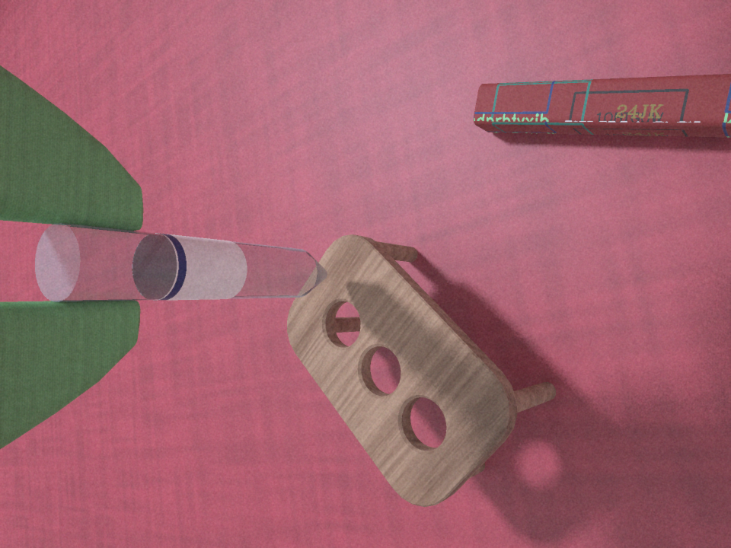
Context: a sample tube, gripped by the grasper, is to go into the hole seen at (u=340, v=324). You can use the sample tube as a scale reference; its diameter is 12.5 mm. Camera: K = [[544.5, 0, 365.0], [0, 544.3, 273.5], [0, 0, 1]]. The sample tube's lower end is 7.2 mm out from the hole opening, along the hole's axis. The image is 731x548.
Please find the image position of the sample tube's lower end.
[322, 274]

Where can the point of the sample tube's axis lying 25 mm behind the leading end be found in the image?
[260, 271]

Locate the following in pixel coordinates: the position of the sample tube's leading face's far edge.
[317, 274]

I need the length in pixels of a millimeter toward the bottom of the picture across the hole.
3.6

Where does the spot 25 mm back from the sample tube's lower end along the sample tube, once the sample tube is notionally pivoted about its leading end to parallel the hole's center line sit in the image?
[250, 269]

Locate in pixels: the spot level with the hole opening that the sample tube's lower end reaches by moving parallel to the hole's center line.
[339, 275]

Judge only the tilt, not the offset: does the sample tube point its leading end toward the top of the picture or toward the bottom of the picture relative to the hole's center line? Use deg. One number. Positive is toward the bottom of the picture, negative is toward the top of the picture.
-1

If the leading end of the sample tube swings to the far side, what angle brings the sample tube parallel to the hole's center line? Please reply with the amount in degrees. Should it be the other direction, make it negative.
-7

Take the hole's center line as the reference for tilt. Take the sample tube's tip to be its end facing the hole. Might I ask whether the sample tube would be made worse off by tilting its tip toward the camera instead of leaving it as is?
No

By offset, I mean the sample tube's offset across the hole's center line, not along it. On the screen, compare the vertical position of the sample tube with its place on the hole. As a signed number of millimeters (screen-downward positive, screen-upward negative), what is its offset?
-14 mm

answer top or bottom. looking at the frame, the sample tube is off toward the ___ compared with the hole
top
